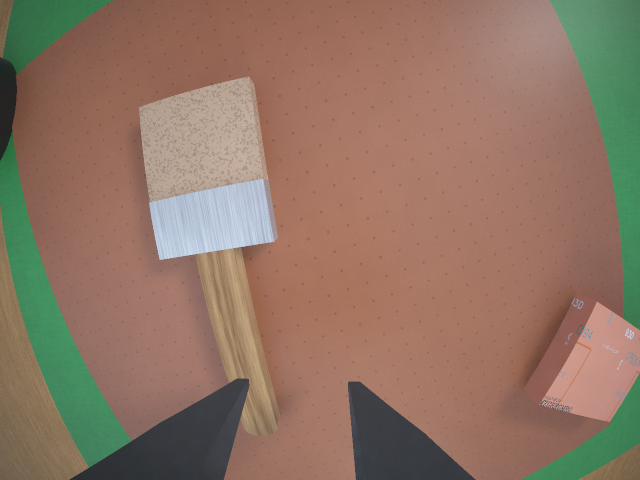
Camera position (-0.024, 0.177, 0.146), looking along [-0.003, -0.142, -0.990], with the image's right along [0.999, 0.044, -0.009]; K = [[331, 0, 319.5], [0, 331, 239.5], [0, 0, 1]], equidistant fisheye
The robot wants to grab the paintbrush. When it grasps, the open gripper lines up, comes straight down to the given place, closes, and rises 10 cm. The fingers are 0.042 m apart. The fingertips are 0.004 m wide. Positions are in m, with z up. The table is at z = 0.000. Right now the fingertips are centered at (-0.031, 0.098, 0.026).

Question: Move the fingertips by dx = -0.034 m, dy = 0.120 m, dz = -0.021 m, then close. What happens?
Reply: A finger hits the paintbrush on the way in.

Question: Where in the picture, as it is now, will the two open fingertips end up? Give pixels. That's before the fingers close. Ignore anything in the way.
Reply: (190, 101) and (281, 95)

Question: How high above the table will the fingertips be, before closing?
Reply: 0.005 m
